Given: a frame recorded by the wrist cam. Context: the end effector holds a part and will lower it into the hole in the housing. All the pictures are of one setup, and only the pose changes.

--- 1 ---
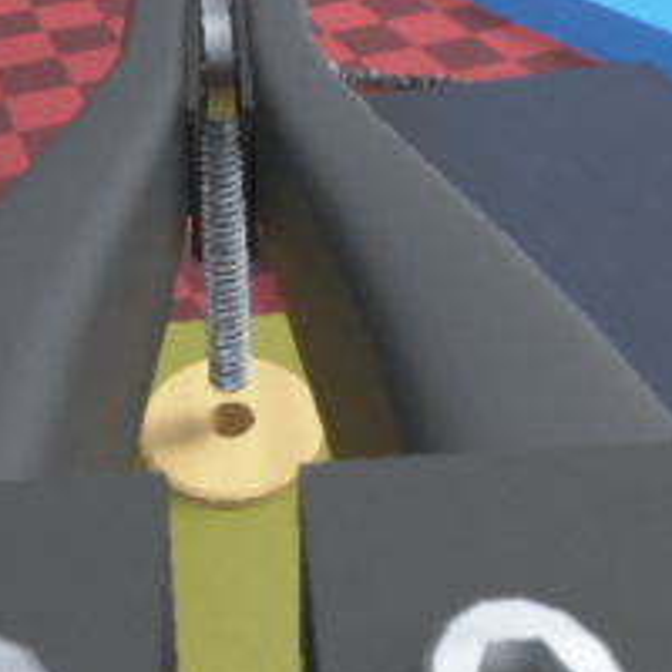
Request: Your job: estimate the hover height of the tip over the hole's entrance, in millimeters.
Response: 4 mm

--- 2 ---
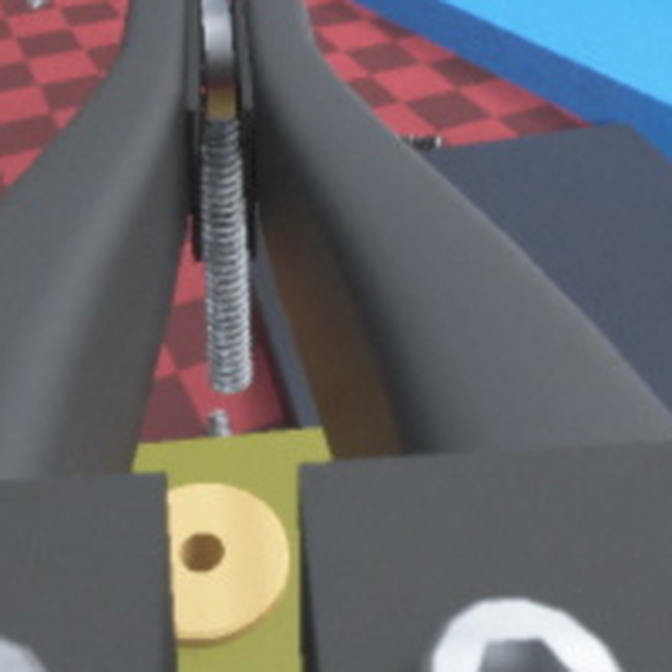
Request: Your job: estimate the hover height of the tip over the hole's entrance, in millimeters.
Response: 21 mm

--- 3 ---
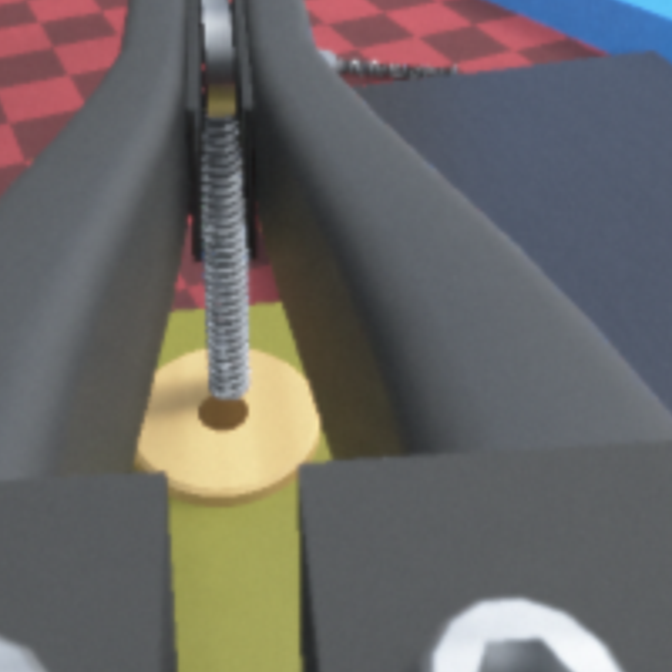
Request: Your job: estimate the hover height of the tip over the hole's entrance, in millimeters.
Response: 0 mm

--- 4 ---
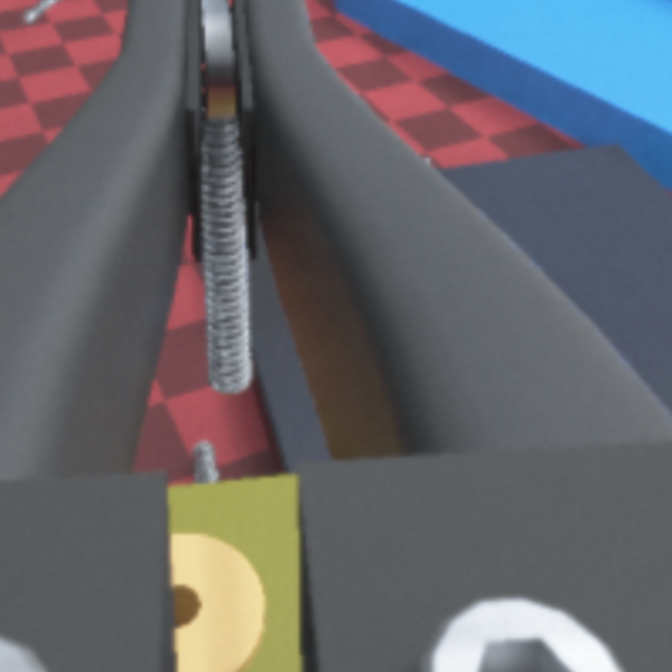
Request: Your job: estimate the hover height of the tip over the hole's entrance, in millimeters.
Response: 27 mm

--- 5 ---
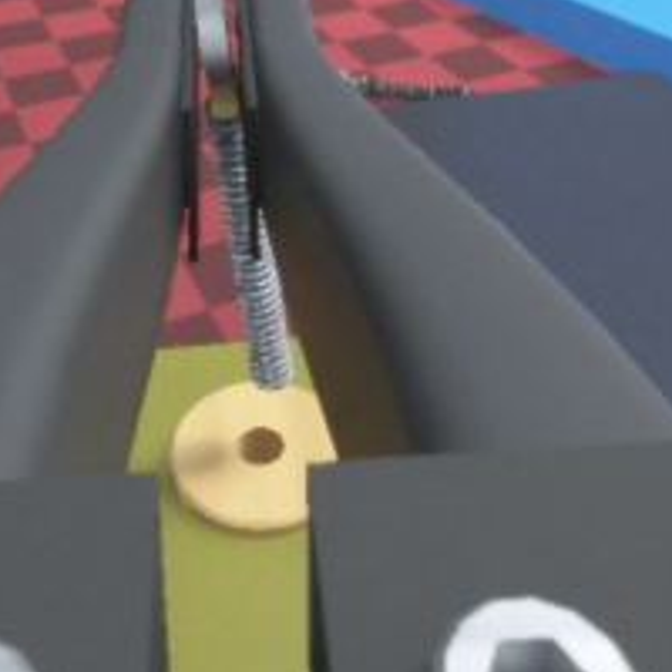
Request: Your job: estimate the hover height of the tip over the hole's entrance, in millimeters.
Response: 7 mm

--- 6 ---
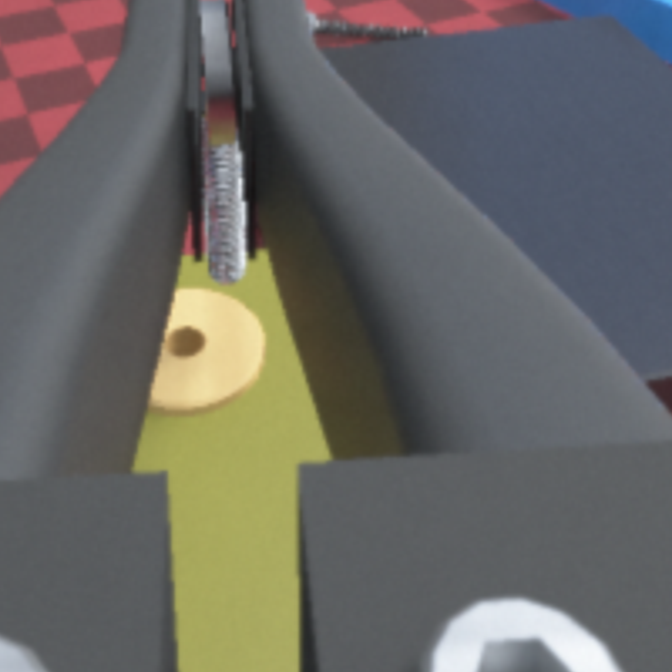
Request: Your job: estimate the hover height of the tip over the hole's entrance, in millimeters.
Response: 9 mm

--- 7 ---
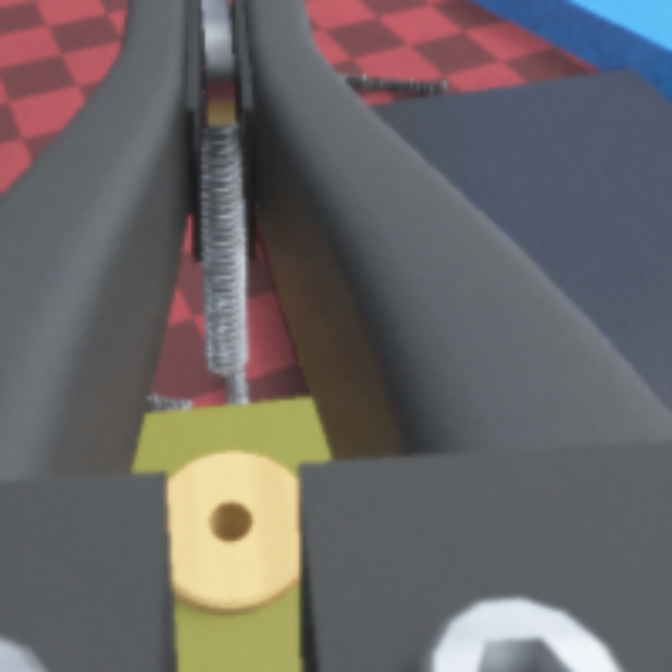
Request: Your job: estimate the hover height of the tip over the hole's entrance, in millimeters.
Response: 21 mm

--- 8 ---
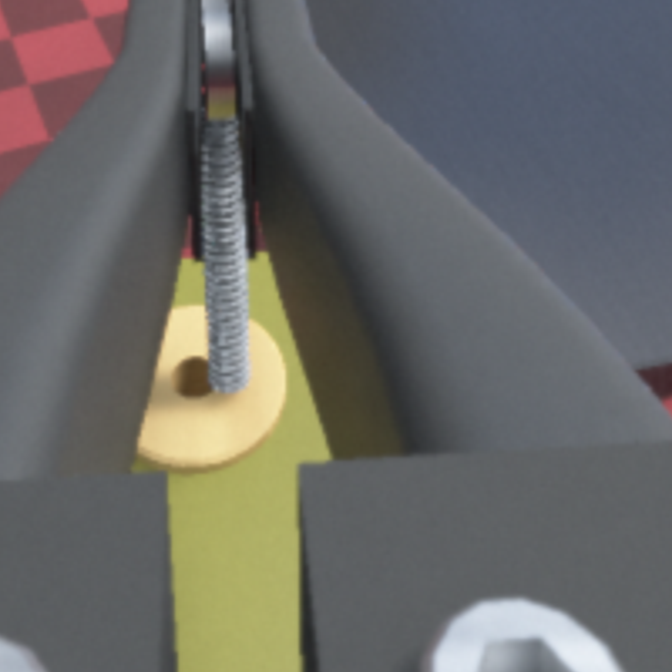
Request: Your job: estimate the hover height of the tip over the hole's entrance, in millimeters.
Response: 1 mm
